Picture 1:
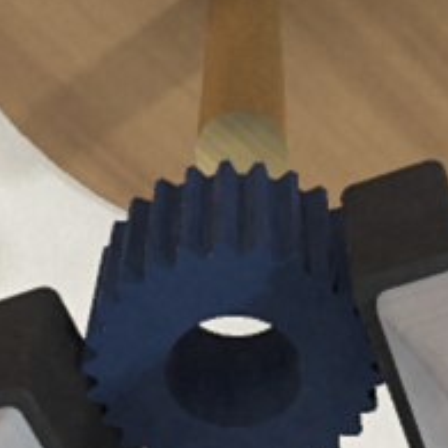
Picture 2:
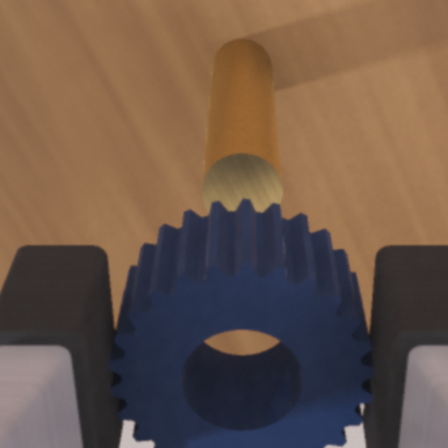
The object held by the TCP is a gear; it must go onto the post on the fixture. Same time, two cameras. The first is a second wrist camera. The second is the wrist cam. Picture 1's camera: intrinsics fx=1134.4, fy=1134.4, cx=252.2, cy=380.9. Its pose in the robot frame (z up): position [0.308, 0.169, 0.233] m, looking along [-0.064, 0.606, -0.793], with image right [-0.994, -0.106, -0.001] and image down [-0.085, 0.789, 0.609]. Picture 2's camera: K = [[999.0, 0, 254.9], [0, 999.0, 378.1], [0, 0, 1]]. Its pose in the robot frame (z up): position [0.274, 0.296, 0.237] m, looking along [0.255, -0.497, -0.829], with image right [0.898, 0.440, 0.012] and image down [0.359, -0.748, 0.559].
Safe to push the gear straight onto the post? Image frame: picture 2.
No. Shift the gear 1.1 mm closer to the camera. Then slide it straight on.
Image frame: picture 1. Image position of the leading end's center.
(236, 284)
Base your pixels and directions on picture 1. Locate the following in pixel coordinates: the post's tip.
(241, 153)
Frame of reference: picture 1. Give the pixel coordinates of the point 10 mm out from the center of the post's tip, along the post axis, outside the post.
(241, 188)
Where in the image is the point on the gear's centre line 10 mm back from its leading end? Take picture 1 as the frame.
(235, 335)
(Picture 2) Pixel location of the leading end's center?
(242, 309)
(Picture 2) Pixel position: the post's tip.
(242, 191)
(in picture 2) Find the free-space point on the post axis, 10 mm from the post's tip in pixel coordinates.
(242, 218)
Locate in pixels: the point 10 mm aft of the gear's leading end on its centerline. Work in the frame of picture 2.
(242, 350)
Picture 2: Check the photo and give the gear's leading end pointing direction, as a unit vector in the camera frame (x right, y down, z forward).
[-0.01, -0.56, 0.83]
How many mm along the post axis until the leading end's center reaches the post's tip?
34.9 mm
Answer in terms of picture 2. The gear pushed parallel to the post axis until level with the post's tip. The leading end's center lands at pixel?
(241, 198)
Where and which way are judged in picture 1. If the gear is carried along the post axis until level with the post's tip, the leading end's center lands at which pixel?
(239, 146)
